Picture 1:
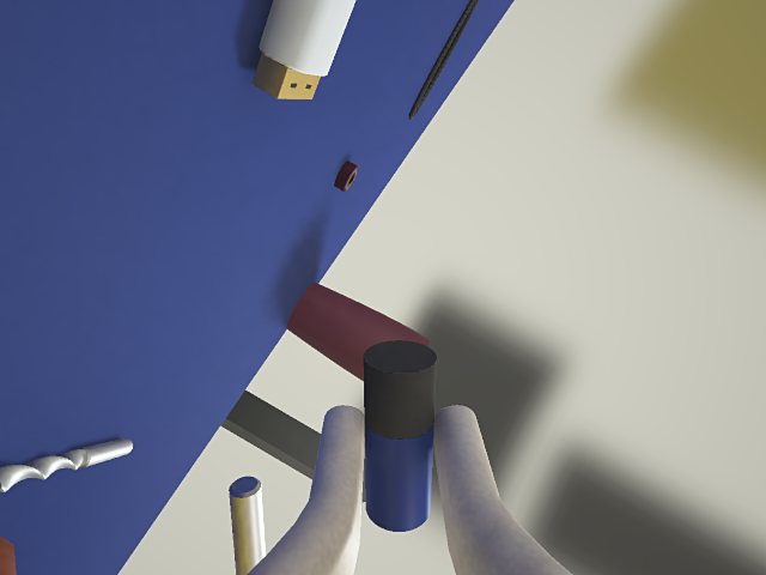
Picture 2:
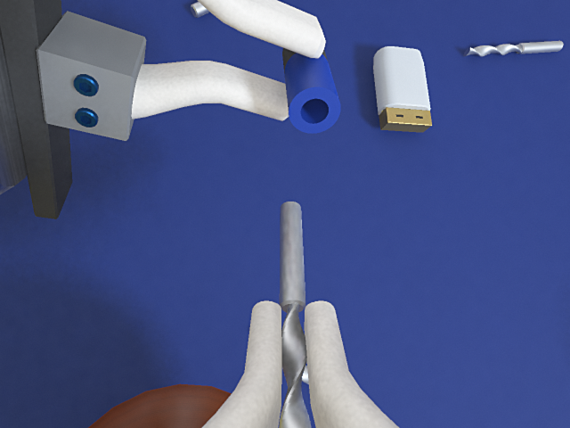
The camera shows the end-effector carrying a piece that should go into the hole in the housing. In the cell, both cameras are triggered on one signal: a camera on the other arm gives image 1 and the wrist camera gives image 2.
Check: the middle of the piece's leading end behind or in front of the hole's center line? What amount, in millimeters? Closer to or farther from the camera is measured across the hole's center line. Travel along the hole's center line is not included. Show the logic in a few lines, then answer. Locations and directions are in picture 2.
Picture 2: leading end at (290, 207), hole at (314, 111)
Picture 1: leading end at (244, 484), hole at (398, 505)
Let g be the gap along the axis, d the offset away from picture 2's camera, and s the offset to the right in picture 2
s ≈ -8.6 mm
In picture 2 it looks 23.1 mm out along the axis: 0.54 g + 0.84 d + 0.09 s = 23.1
In picture 1 it looks -2.7 mm out along the axis: 0.73 g - 0.32 d - 0.61 s = -2.7
Solving: g = 1.2 mm, d = 27.6 mm
Answer: 27.6 mm behind
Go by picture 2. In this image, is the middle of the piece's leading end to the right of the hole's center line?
no
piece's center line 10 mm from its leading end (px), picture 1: (248, 528)
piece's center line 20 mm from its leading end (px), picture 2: (291, 269)
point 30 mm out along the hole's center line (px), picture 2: (335, 218)
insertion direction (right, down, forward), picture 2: [-0.05, -0.75, 0.66]
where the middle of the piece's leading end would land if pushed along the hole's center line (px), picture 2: (290, 203)
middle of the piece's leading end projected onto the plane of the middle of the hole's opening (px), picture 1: (244, 479)
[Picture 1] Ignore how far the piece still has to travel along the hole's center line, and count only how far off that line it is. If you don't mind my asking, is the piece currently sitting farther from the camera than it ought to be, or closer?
farther
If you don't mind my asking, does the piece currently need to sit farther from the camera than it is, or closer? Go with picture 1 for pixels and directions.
closer
